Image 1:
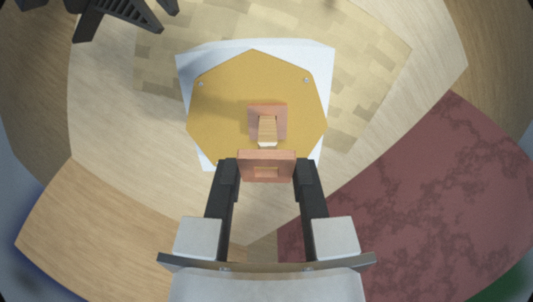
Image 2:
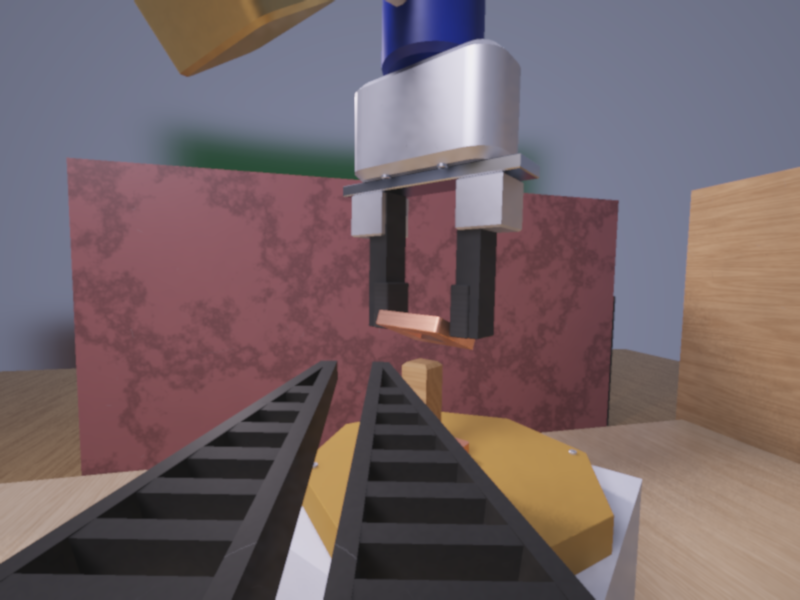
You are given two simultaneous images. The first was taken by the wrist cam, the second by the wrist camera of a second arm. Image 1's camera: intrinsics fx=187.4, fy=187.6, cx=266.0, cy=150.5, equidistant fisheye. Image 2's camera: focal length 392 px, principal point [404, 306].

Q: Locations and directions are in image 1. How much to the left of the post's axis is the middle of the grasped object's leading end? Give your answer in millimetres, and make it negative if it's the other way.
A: 0.9
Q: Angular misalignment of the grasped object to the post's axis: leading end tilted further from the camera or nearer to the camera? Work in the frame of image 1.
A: Nearer
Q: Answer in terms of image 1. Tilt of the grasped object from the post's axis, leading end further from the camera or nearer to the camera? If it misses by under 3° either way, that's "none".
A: Nearer
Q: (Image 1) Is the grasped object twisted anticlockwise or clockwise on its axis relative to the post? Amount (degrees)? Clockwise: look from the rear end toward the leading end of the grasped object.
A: Clockwise, 1°
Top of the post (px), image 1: [267, 151]
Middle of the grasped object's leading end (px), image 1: [266, 163]
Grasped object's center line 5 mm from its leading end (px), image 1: [266, 169]
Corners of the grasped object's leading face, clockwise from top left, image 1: [237, 148], [296, 149], [290, 174], [243, 173]
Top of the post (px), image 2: [422, 361]
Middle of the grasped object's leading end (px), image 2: [424, 337]
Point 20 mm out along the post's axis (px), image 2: [423, 323]
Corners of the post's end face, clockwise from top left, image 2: [407, 361], [419, 358], [437, 361], [425, 364]
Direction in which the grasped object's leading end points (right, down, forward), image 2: [-0.25, 0.95, -0.18]
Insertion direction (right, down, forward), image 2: [-0.02, 1.00, 0.07]
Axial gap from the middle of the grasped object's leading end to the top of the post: 13.1 mm
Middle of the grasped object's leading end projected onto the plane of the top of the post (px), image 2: [424, 361]
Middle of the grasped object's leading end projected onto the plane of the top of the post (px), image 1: [266, 152]
